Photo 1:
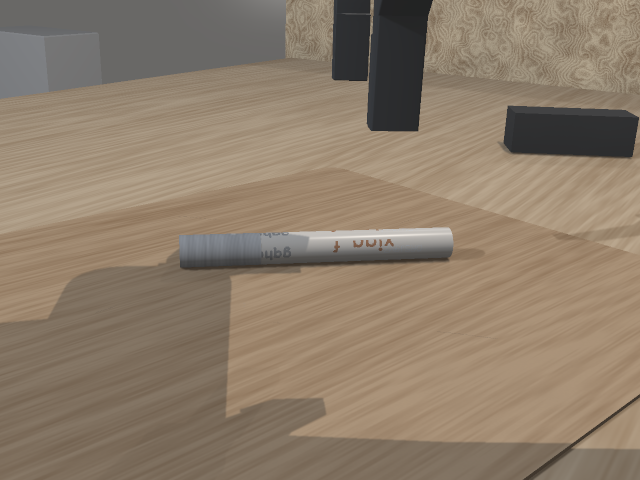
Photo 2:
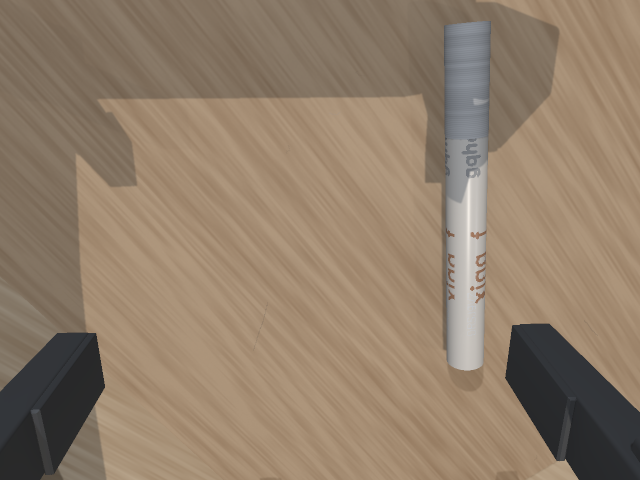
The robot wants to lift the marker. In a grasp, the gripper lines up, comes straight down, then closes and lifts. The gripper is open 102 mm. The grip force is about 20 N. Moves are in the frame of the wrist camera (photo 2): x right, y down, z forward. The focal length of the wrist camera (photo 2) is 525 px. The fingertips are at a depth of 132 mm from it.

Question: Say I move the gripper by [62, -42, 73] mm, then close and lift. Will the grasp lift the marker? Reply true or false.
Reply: false
